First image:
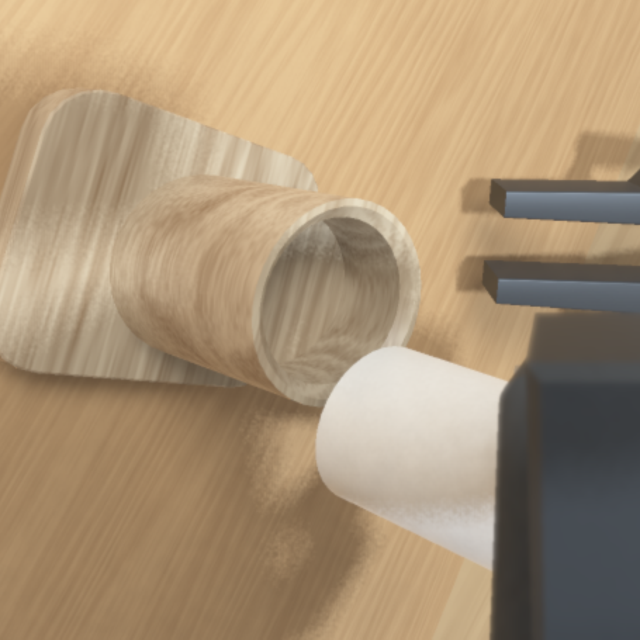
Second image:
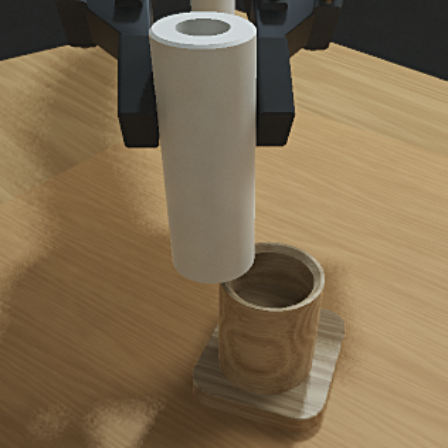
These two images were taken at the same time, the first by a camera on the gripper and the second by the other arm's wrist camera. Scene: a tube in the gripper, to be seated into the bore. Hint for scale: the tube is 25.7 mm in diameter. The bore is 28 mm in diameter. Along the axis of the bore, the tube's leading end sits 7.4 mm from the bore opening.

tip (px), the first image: [379, 422]
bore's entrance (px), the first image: [345, 303]
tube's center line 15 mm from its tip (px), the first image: [447, 450]
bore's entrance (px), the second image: [272, 274]
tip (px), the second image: [213, 256]
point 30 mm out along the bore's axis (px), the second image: [278, 196]
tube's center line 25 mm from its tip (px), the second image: [210, 188]
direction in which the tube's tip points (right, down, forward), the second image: [-0.02, 0.78, 0.62]
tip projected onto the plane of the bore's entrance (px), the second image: [213, 274]
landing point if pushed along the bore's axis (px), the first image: [348, 411]
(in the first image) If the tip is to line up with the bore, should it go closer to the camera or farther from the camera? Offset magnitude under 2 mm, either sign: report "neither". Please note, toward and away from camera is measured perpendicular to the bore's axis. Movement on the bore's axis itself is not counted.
closer
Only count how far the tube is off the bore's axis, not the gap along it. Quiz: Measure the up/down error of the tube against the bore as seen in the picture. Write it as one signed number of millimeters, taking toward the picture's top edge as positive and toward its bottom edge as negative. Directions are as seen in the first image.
-16.6 mm
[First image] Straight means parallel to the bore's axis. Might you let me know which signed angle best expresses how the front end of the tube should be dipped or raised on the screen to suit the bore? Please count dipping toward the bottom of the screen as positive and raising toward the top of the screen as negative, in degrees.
+2°
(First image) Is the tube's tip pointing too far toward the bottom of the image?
No
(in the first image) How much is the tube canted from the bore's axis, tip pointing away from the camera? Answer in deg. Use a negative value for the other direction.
-1
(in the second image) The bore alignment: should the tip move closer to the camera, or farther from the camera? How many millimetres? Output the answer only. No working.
1.1 mm farther
